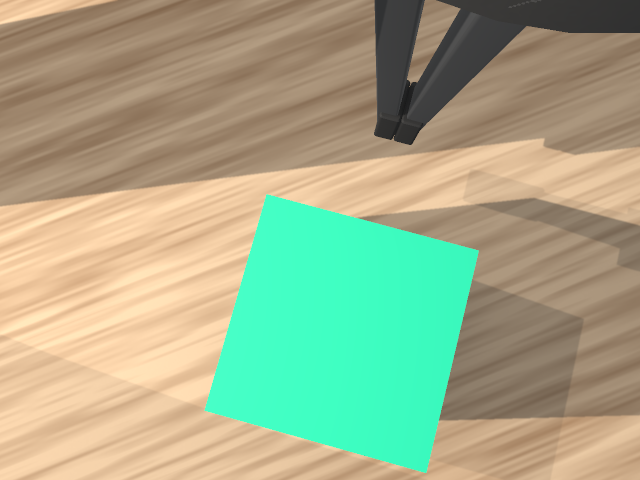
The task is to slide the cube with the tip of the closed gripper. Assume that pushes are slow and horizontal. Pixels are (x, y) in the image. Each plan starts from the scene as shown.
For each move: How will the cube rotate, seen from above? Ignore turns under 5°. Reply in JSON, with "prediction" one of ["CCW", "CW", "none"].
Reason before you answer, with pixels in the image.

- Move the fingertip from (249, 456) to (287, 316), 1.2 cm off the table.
Center of mass: (340, 324)
Looking along the push, its line passes 1.9 cm left of the center of mass.
Pushing on the left turns it clockwise.
Answer: {"prediction": "CW"}

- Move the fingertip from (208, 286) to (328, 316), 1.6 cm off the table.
Center of mass: (340, 324)
Looking along the push, its line passes 0.2 cm left of the center of mass.
That leaves almost no lever to turn it.
Answer: {"prediction": "none"}

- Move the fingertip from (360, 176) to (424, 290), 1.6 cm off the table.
Center of mass: (340, 324)
Looking along the push, its line passes 3.4 cm left of the center of mass.
Pushing on the left turns it clockwise.
Answer: {"prediction": "CW"}

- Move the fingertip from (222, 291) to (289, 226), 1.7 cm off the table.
Center of mass: (340, 324)
Looking along the push, its line passes 3.9 cm left of the center of mass.
Pushing on the left turns it clockwise.
Answer: {"prediction": "CW"}

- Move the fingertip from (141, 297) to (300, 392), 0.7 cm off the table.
Center of mass: (340, 324)
Looking along the push, its line passes 3.0 cm right of the center of mass.
Pushing on the right turns it counterclockwise.
Answer: {"prediction": "CCW"}

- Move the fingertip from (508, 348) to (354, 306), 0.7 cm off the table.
Center of mass: (340, 324)
Looking along the push, its line passes 0.8 cm right of the center of mass.
Pushing on the right turns it counterclockwise.
Answer: {"prediction": "CCW"}
